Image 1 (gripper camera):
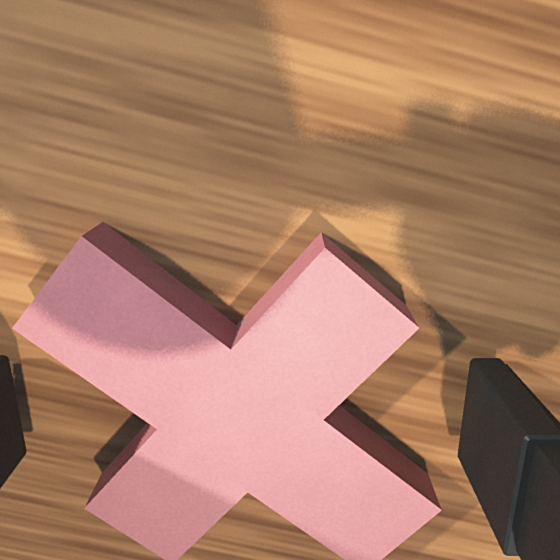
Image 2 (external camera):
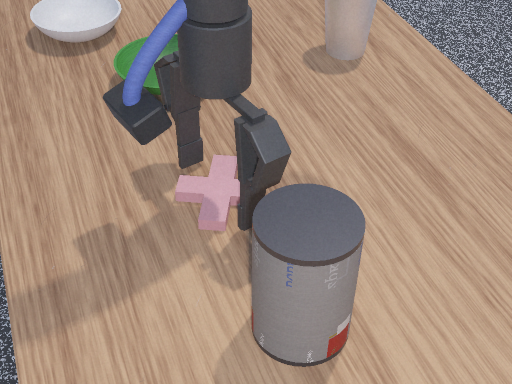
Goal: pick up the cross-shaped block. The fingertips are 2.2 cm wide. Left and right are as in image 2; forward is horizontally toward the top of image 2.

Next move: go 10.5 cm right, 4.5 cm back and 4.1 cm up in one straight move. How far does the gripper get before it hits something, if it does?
About 1.2 cm
